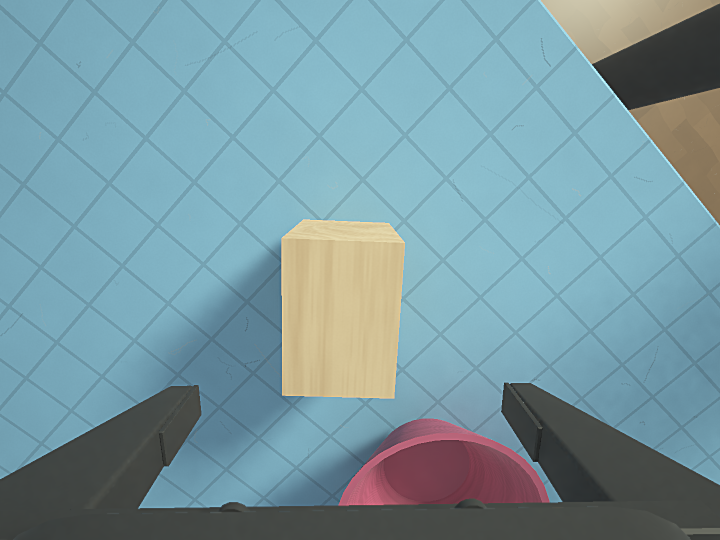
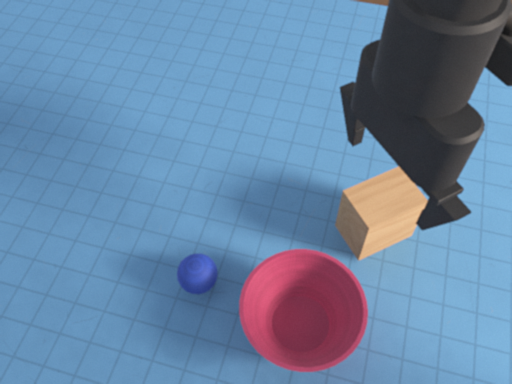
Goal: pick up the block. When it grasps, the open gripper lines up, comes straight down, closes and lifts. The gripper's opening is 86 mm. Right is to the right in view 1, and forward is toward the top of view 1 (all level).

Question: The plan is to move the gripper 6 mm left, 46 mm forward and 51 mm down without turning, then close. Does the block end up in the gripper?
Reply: No

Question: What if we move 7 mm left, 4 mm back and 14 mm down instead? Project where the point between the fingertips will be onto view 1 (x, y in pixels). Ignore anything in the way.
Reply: (330, 387)

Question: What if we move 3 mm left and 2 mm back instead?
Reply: (342, 405)
